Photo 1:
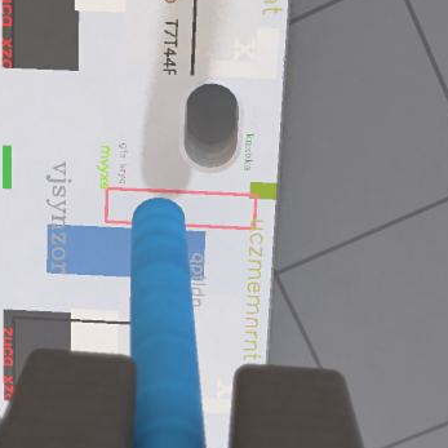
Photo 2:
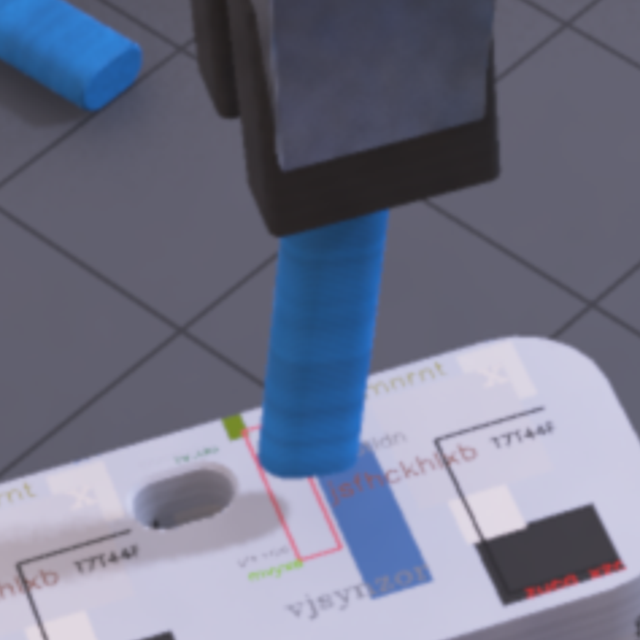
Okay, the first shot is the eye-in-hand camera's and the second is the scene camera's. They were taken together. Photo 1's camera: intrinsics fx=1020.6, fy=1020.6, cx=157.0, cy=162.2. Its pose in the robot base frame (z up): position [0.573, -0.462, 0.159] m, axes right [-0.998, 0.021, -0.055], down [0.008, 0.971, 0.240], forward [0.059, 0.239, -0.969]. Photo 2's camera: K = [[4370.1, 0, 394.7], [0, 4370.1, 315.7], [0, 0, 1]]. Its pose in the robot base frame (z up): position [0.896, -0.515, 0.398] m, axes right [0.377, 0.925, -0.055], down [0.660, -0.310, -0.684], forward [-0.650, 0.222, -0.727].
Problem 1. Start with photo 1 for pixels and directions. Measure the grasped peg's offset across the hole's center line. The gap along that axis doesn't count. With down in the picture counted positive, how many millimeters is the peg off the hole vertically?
13.3 mm

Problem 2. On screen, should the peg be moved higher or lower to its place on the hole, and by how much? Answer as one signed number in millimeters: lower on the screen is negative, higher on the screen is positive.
+13.3 mm

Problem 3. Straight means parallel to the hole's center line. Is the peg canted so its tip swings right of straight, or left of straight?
Left

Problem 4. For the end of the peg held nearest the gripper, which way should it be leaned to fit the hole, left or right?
left

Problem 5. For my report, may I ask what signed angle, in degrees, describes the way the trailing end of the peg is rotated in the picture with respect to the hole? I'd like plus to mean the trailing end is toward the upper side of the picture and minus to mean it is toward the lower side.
-11°

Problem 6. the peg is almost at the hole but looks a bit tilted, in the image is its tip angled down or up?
its tip is angled up.
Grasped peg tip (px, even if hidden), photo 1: (157, 234)
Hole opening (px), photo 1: (211, 126)
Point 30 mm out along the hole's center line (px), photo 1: (210, 183)
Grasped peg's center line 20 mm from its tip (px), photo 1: (161, 317)
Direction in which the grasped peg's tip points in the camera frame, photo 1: [-0.02, -0.42, 0.91]
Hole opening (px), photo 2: (182, 495)
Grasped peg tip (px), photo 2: (307, 459)
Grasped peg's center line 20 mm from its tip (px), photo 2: (323, 322)
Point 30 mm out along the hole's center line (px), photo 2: (157, 316)
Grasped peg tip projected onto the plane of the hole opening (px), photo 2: (311, 502)
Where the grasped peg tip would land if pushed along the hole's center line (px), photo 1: (160, 218)

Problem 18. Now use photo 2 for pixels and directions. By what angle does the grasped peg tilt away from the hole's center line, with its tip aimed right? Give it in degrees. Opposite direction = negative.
-10

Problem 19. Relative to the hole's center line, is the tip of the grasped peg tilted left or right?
Left
